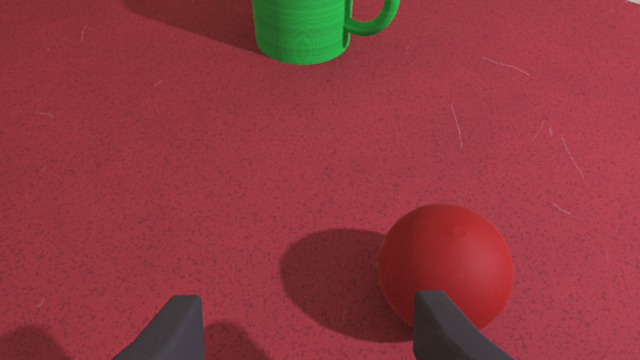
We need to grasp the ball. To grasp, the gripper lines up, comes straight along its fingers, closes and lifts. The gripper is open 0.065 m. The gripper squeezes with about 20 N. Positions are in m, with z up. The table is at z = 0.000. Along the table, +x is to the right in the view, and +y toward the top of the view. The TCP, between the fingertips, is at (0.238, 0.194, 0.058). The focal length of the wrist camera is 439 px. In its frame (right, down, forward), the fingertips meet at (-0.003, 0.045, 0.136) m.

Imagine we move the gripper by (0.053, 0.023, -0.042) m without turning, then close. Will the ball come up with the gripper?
Yes.

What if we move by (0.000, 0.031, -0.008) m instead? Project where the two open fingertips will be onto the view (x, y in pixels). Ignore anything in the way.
(221, 253) and (398, 250)

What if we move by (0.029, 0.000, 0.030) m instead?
(293, 282) and (543, 277)

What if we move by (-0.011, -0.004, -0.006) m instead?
(170, 346) and (378, 342)

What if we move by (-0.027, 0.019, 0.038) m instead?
(86, 202) and (328, 199)
